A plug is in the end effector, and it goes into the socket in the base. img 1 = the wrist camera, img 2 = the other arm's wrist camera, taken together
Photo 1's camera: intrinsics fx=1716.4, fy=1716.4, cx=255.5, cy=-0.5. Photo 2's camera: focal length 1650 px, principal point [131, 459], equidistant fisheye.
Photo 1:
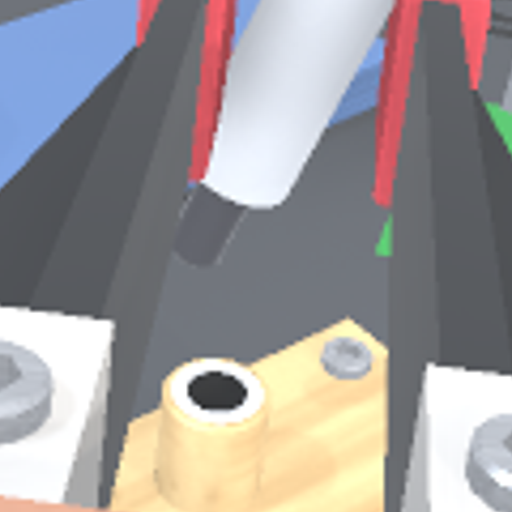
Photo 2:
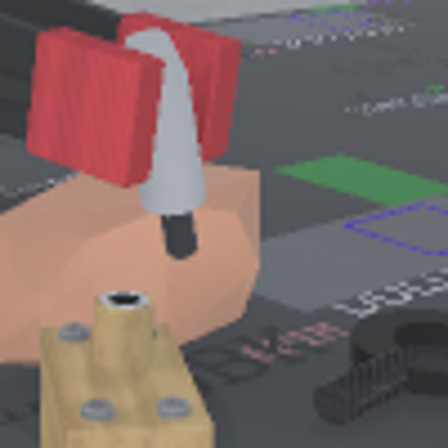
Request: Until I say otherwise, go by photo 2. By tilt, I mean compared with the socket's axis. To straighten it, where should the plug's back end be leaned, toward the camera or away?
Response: It should be leaned away from the camera.
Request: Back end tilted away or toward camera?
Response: toward
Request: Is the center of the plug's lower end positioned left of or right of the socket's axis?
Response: Right
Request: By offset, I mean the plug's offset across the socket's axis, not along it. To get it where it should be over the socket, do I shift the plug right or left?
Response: left
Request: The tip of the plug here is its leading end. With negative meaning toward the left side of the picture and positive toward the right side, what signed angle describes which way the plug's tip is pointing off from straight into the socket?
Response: +10.0°
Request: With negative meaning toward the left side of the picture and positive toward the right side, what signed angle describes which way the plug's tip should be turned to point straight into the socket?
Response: -10.0°
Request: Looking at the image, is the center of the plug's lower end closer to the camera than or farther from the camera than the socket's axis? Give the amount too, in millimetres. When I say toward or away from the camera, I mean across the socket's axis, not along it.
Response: Closer, 1.5 mm
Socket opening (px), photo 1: [217, 391]
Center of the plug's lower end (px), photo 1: [190, 253]
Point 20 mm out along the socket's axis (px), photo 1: [236, 221]
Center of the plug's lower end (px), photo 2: [182, 252]
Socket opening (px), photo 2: [124, 299]
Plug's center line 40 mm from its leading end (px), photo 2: [147, 42]
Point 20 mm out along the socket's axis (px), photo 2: [127, 187]
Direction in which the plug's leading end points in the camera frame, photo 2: [0.15, 0.75, 0.65]
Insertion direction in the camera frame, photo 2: [-0.03, 0.90, 0.43]
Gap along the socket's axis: 9.3 mm
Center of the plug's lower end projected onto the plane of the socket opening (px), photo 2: [180, 304]
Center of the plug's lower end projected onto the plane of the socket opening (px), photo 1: [183, 328]
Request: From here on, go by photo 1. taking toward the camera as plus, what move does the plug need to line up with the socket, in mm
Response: +8.9 mm
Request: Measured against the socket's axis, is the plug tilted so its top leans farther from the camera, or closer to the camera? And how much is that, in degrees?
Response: Closer, 0.1 deg
